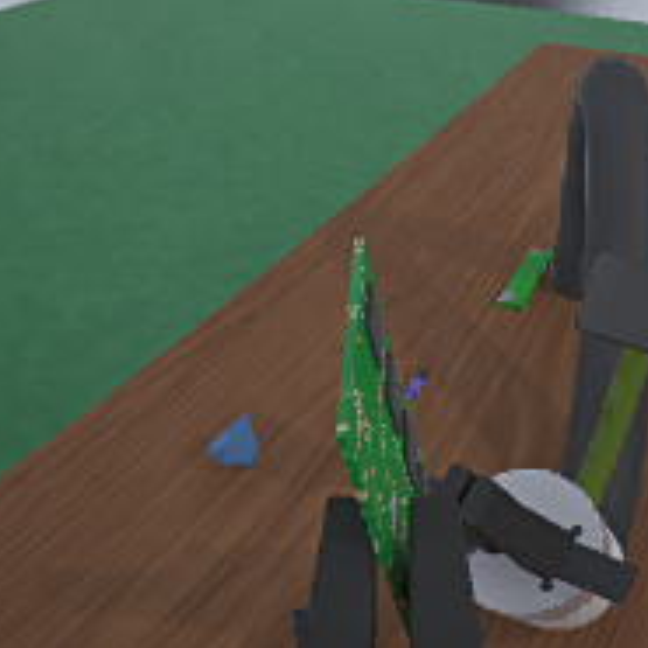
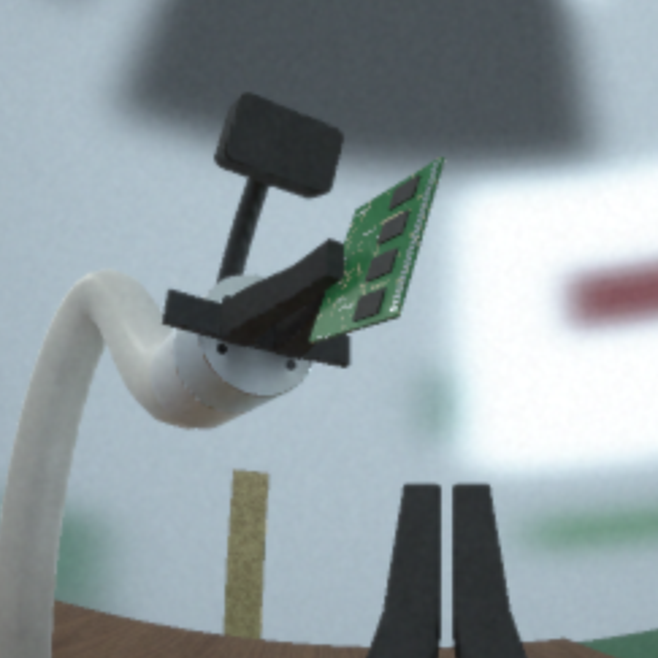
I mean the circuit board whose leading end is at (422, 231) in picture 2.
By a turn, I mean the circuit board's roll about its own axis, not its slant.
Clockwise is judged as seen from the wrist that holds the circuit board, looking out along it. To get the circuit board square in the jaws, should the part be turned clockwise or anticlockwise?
Clockwise

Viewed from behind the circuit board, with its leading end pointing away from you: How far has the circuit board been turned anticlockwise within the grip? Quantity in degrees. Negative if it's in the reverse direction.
+13

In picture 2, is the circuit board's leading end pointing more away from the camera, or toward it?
Toward
